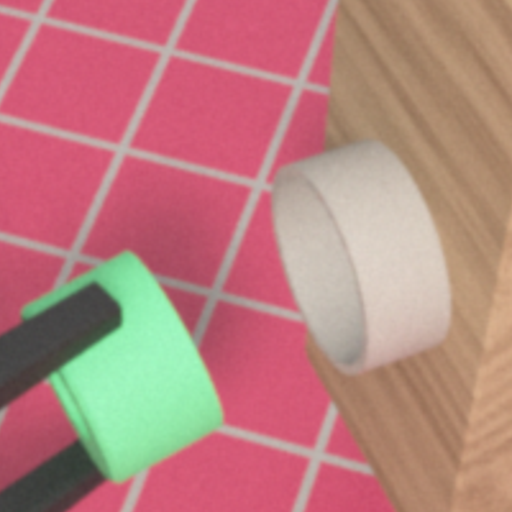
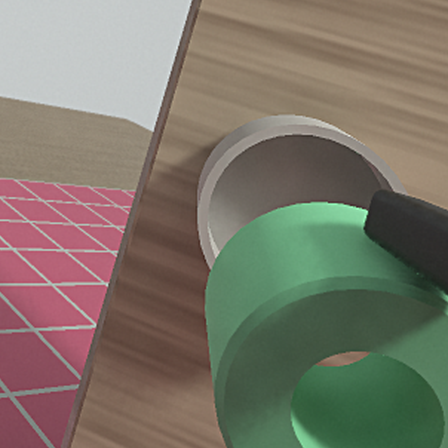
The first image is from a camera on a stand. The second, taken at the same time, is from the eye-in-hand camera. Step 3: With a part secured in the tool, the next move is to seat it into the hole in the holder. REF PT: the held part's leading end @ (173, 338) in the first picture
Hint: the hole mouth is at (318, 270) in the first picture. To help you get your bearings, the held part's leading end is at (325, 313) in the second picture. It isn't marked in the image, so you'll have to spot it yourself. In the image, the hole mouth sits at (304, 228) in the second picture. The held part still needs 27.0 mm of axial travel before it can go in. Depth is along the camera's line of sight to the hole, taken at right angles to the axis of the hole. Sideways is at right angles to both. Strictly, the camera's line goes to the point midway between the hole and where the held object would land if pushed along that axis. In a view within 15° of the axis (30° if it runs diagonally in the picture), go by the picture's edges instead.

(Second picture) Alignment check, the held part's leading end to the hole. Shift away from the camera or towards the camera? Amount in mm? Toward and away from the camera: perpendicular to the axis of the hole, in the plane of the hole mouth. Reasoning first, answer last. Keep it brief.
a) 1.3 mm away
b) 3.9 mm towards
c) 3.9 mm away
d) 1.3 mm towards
The second picture: leading end at (325, 313), hole at (304, 228)
The first picture: leading end at (173, 338), hole at (318, 270)
Let g be the gap along the axis, d the offset away from the second picture's camera, and s the offset to the right in the second picture
s ≈ -3.4 mm
In the second picture it looks 11.2 mm out along the axis: 0.28 g + 0.96 d + 0.04 s = 11.2
In the first picture it looks 27.0 mm out along the axis: 0.95 g + 0.07 d - 0.3 s = 27.0
Solving: g = 27.1 mm, d = 3.9 mm
=> b

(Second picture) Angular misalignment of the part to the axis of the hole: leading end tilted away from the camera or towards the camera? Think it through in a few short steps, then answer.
Leading end at (325, 313)
20 mm back along its center line: (364, 413)
If it were straight, that would be at (357, 380)
The difference has a component of 35.4 px away from the camera
At about 9.53 px/mm, that's 35.4 / 9.53 = 3.7 mm
Its back end leans asin(3.7 / 20) = 11° that way, so its leading end points towards the camera
=> towards
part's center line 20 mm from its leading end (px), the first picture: (69, 395)
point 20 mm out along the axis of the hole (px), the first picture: (211, 307)
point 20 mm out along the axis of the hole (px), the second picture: (324, 263)
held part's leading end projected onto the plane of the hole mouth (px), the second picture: (296, 255)
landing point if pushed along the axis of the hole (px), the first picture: (316, 289)
